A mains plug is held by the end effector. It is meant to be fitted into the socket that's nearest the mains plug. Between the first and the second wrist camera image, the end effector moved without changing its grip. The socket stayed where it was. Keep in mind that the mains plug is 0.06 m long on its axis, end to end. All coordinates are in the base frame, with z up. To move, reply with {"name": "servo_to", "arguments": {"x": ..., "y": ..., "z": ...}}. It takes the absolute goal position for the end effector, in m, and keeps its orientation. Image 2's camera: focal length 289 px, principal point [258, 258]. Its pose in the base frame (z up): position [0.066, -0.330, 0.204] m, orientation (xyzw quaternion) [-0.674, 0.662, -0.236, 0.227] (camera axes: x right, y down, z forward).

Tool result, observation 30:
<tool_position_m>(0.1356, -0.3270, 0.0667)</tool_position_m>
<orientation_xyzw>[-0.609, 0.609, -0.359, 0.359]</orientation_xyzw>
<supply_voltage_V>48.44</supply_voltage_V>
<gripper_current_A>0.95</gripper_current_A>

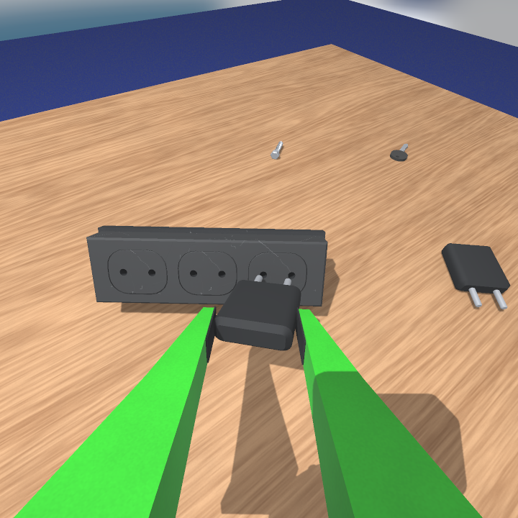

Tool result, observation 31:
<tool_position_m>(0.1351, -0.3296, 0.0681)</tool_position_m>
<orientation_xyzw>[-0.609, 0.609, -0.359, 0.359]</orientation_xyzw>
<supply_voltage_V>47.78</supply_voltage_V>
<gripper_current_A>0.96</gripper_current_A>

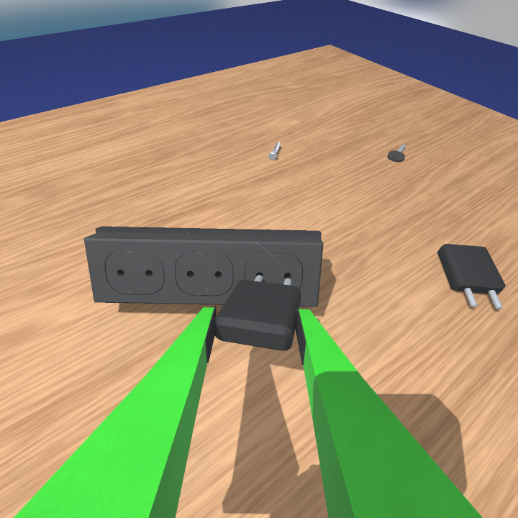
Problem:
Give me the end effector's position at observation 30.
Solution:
(0.1356, -0.3270, 0.0667)

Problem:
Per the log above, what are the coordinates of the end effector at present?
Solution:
(0.1351, -0.3296, 0.0681)

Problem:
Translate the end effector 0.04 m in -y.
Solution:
{"name": "servo_to", "arguments": {"x": 0.1351, "y": -0.3696, "z": 0.0681}}
